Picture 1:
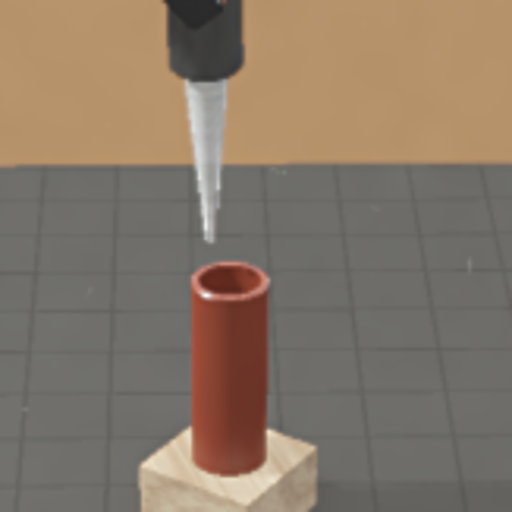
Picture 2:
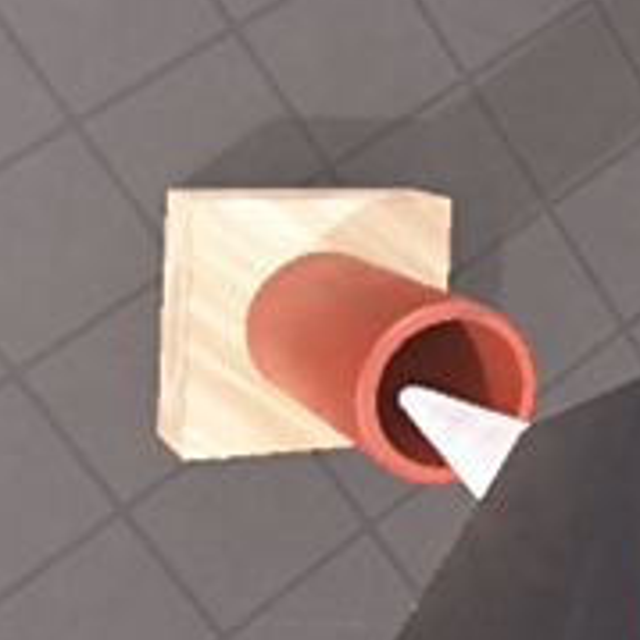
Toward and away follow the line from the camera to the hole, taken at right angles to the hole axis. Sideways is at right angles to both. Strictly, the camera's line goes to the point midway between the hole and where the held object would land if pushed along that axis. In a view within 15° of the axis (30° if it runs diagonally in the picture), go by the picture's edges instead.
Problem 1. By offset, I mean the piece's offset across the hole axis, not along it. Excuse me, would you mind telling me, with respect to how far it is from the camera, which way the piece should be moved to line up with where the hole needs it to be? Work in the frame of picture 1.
Nearer the camera
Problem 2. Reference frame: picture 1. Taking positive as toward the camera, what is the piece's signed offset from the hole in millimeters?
-4 mm
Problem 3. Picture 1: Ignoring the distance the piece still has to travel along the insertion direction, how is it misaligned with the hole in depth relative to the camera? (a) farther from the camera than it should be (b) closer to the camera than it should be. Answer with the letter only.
a
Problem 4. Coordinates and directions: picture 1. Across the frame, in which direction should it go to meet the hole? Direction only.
right
